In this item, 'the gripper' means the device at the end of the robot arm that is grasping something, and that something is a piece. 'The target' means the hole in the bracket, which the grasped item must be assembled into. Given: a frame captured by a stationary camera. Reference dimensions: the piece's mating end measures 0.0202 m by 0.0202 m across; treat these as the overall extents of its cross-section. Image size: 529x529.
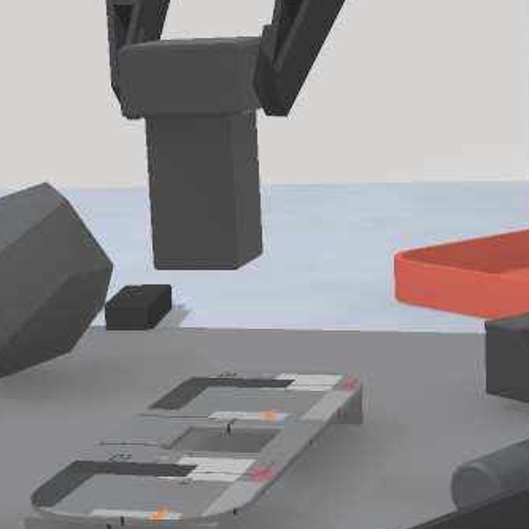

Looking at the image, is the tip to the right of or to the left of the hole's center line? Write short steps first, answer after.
Tip at (209, 262), hole at (222, 437)
Gap along the axis ≈ 42.0 mm
Pushed straight in, it lands at (217, 437)
Its miss has a component of 5.0 px to the left
Scale that way ≈ 4.22 px/mm
Offset = 5.0 / 4.22 = 1.2 mm
Answer: left
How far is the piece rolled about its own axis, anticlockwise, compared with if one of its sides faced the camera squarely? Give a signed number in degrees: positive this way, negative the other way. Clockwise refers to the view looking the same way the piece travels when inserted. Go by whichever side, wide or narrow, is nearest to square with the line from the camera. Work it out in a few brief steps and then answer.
Across its tip, its midline runs from (170, 262) to (248, 262)
Square to the camera, that would run from (168, 265) to (250, 260)
So it's rolled about 18° clockwise
Answer: -18
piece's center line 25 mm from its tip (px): (203, 155)
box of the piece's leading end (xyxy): [157, 256, 259, 270]
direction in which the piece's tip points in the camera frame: [0.05, 0.98, 0.19]
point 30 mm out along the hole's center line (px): (216, 313)
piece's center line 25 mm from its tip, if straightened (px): (204, 155)
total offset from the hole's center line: 1.2 mm
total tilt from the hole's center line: 0°
